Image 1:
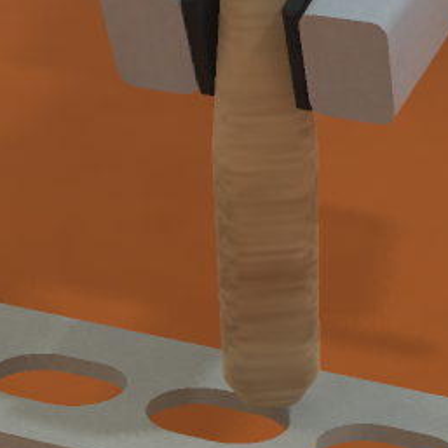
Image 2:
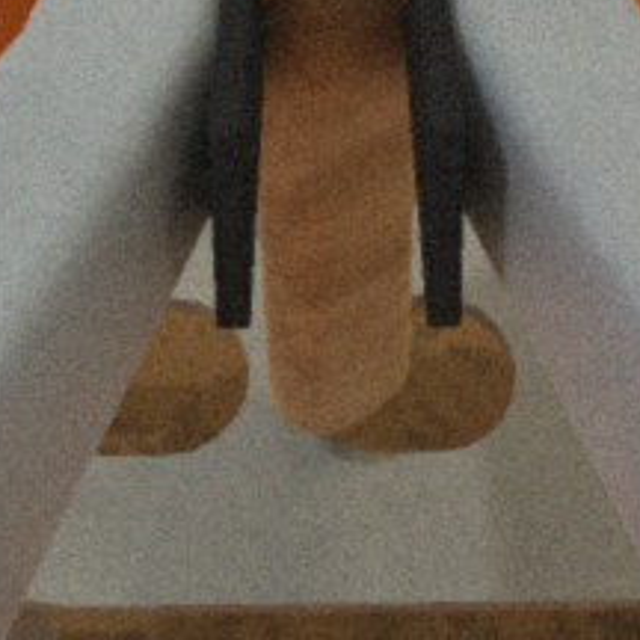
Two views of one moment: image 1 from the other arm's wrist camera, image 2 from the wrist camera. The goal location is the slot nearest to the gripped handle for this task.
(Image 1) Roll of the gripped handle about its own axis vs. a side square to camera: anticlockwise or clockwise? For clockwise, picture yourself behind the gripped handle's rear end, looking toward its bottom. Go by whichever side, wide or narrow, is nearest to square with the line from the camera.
Anticlockwise
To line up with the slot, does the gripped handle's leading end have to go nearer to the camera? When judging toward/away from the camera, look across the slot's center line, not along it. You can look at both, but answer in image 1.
Yes
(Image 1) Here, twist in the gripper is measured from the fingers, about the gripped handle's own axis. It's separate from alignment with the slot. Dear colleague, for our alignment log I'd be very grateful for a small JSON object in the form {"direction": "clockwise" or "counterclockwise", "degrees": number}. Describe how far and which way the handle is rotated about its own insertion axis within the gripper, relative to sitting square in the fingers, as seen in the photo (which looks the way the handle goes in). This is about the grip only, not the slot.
{"direction": "counterclockwise", "degrees": 29.7}
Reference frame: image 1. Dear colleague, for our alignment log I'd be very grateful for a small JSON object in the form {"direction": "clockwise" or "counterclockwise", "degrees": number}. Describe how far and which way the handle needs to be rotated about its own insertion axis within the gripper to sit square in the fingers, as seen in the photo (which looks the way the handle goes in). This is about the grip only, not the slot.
{"direction": "clockwise", "degrees": 29.7}
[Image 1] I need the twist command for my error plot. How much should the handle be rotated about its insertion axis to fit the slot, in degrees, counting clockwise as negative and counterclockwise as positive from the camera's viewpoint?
-29.7°
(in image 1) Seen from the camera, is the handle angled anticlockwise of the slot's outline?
Yes
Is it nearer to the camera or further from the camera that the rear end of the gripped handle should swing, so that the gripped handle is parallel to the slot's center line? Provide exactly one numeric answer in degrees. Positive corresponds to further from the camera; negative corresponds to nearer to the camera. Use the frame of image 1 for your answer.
9.3
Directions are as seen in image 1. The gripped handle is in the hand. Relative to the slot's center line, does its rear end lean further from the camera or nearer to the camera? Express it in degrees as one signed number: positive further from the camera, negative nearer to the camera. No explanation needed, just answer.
-9.3
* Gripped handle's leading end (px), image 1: (272, 397)
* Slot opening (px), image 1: (218, 414)
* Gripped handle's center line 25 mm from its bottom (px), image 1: (267, 223)
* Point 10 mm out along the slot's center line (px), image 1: (220, 342)
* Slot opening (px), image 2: (406, 371)
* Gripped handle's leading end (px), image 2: (339, 403)
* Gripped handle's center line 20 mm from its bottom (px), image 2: (337, 258)
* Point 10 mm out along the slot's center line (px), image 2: (409, 322)
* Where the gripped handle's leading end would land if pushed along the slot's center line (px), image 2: (339, 413)
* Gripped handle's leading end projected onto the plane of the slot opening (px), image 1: (271, 413)
